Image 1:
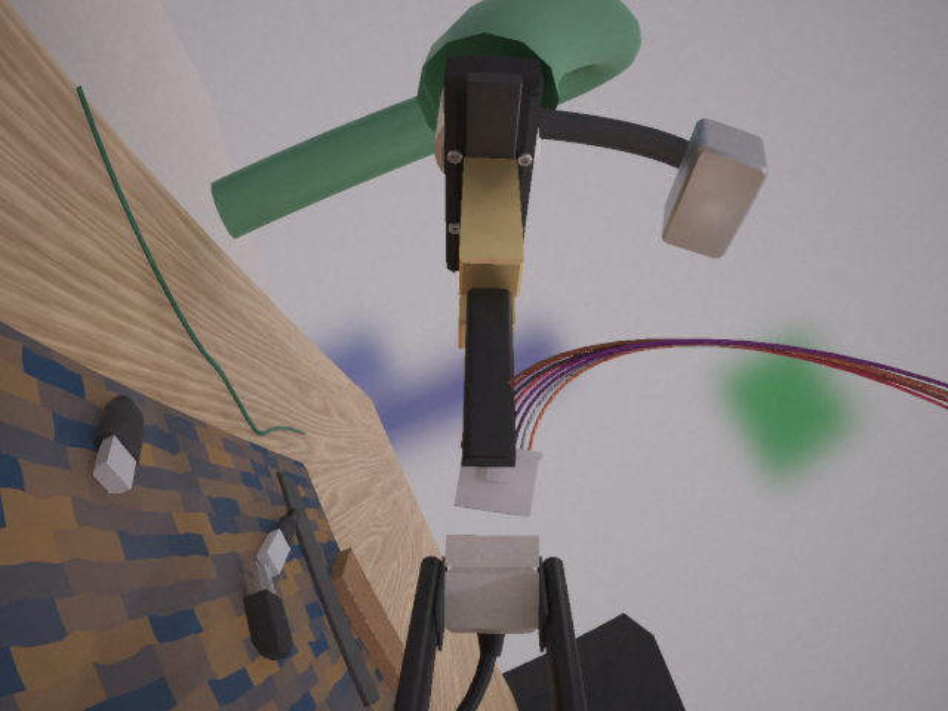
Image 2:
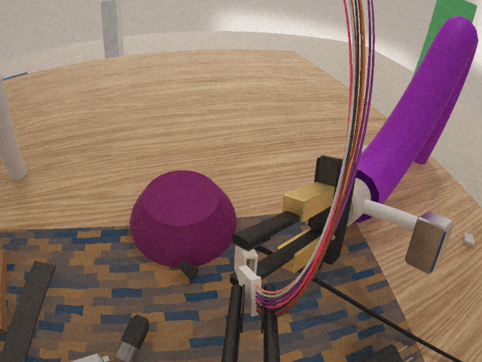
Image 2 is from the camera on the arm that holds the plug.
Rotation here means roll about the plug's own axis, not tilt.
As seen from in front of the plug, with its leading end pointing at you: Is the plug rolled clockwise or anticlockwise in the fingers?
clockwise
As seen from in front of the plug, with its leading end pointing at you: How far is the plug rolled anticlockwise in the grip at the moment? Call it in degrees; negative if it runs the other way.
-3
